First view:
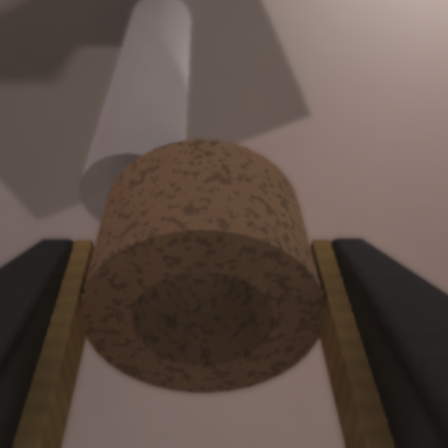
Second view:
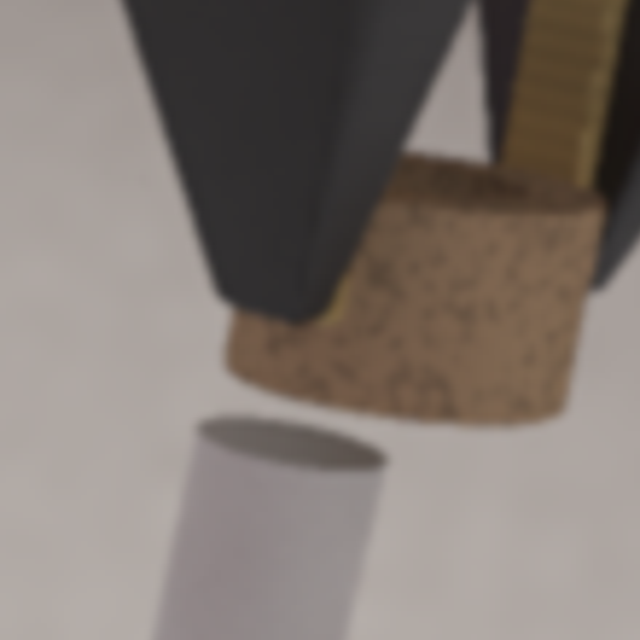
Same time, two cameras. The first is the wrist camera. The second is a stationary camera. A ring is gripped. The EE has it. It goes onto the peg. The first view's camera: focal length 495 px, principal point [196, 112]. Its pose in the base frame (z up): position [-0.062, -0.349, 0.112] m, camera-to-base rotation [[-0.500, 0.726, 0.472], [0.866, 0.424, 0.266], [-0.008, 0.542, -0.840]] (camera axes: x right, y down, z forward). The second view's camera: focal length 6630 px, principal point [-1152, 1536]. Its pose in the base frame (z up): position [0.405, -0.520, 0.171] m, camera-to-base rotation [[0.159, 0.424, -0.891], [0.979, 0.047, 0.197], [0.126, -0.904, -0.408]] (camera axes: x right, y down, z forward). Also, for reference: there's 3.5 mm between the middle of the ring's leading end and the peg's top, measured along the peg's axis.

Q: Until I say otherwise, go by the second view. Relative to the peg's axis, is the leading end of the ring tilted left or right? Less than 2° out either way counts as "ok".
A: Right

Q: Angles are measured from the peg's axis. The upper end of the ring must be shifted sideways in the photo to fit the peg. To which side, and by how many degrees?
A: Right, 3°

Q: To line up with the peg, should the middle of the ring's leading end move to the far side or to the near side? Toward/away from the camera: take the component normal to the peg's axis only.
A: Near side

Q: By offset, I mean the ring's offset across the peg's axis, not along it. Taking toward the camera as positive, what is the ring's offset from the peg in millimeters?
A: -6.9 mm

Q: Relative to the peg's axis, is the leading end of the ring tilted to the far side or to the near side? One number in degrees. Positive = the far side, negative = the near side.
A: -2
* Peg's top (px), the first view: [131, 194]
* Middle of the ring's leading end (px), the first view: [202, 219]
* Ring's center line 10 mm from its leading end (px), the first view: [202, 284]
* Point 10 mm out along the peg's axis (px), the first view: [120, 256]
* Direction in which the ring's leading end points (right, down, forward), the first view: [0.01, -0.49, 0.87]
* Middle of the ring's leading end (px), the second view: [392, 388]
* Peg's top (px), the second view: [292, 443]
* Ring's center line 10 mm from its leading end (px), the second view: [418, 245]
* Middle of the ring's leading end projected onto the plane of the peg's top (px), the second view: [381, 437]
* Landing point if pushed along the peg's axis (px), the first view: [201, 199]
